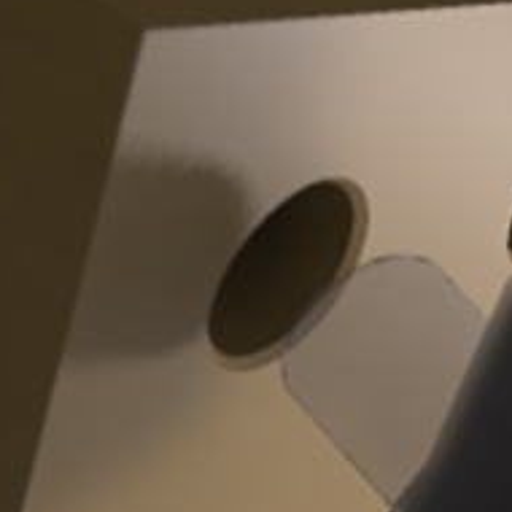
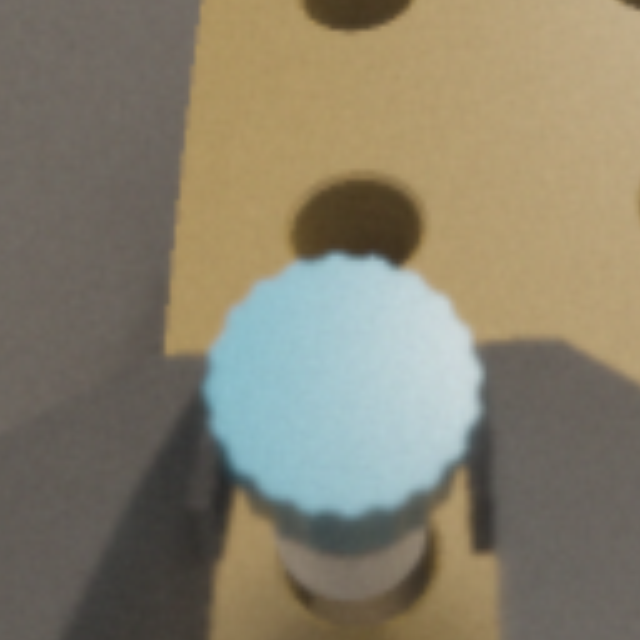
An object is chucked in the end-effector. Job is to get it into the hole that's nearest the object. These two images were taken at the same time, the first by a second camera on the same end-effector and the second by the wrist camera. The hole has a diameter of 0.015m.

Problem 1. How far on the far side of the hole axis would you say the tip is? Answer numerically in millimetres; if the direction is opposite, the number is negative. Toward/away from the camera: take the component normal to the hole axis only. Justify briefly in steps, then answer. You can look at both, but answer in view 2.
View 2: tip at [349, 527], hole at [358, 553]
View 1: tip at [359, 322], hole at [291, 276]
Let g be the gap along the axis, d the offset away from view 2's camera, and s the offset to the right in view 2
s ≈ -0.1 mm
In view 2 it looks 2.5 mm out along the axis: 0.42 g + 0.91 d = 2.5
In view 1 it looks 5.5 mm out along the axis: 0.89 g + 0.32 d + 0.32 s = 5.5
Solving: g = 6.3 mm, d = -0.1 mm
So: -0.1

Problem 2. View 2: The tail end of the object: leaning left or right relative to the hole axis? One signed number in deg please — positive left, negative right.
-3

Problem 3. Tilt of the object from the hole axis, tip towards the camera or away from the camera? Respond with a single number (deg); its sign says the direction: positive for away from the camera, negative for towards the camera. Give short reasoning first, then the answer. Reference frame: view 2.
If it were straight, the object would be seen about 26° from end-on
It's seen about 13° from end-on
Its tail end leans 26 - 13 = 13° towards the camera, so its tip points away from the camera
So: 13

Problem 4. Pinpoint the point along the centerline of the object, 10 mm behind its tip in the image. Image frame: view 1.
[445, 417]

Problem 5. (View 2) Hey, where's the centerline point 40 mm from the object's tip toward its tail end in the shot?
[343, 384]

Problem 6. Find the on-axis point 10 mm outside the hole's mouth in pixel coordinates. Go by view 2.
[346, 508]

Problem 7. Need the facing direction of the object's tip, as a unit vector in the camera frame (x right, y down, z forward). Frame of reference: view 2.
[-0.11, 0.35, 0.93]

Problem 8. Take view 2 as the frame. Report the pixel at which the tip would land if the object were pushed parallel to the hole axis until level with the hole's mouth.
[357, 555]

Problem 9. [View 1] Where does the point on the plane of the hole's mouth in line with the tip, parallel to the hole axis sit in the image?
[291, 275]

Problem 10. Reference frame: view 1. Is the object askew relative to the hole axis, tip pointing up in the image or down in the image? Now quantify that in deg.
up, 11°
